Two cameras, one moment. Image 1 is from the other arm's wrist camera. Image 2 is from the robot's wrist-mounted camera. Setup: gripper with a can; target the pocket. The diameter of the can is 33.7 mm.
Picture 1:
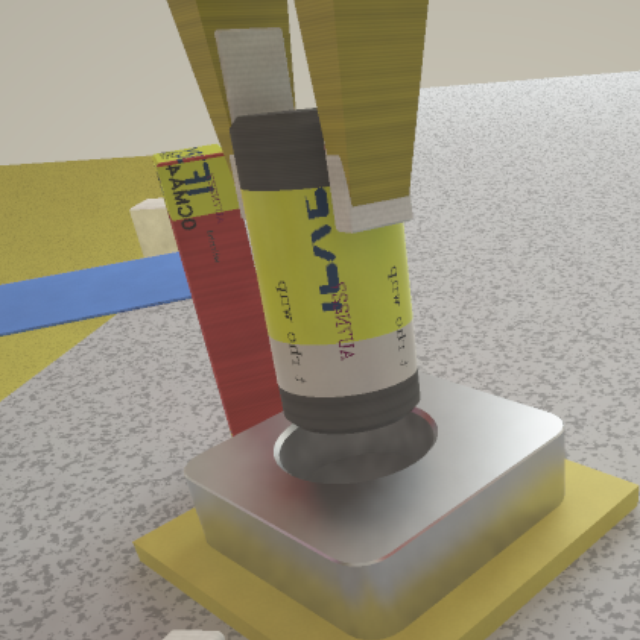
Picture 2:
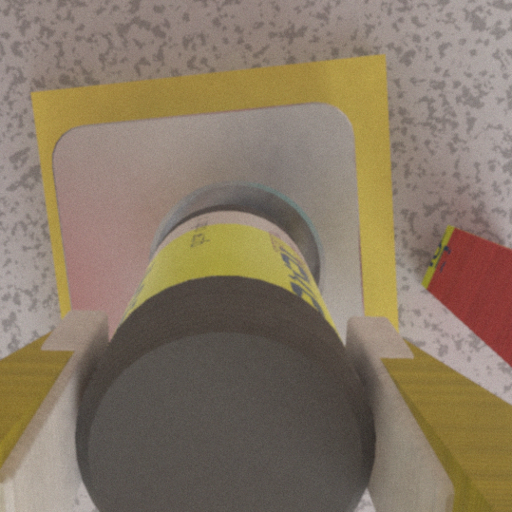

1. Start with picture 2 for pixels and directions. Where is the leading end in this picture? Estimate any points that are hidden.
(228, 277)
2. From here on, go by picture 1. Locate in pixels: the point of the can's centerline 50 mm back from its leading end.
(321, 192)
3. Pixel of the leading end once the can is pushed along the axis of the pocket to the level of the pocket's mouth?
(358, 440)
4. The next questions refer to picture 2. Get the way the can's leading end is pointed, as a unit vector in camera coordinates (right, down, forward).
[0.02, -0.23, 0.97]
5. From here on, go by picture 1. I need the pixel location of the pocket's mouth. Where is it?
(355, 438)
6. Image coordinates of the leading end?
(353, 410)
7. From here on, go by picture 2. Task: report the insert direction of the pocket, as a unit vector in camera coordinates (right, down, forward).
[0.09, -0.15, 0.98]
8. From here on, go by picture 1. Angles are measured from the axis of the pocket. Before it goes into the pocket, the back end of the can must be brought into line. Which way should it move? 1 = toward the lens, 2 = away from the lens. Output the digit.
1
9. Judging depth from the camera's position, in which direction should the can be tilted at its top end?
Toward the camera's position
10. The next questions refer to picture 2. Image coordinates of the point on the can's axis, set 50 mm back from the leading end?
(226, 388)
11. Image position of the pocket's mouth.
(235, 269)
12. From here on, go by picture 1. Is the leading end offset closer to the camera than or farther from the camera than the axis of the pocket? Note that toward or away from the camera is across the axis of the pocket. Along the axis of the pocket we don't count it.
Closer
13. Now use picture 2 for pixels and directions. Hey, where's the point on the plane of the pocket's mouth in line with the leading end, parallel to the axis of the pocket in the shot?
(231, 269)
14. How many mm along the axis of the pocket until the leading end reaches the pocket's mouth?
8.4 mm
